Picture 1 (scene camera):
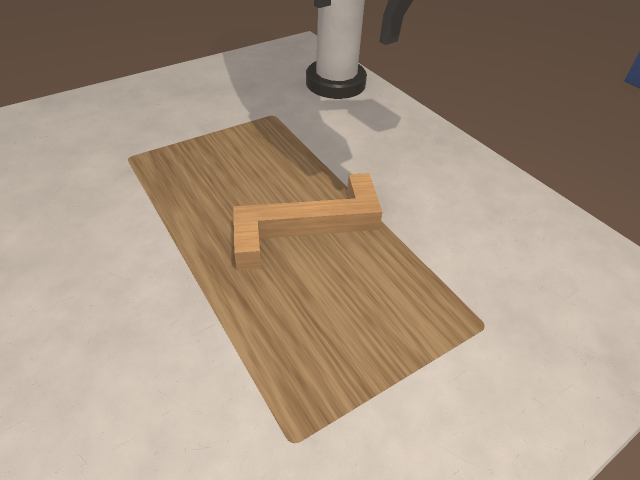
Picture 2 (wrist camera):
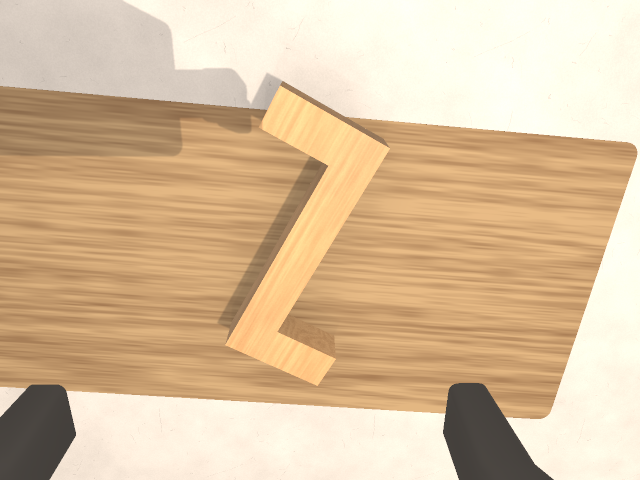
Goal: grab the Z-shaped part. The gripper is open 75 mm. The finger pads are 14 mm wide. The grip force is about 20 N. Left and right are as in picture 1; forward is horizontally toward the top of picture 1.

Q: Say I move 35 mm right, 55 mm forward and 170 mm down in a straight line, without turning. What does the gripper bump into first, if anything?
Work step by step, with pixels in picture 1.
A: Path of the gripper's tip: (353, 22) to (368, 157)
Height above the table: 200 mm to 30 mm
Nothing is in the way.
Answer: Nothing
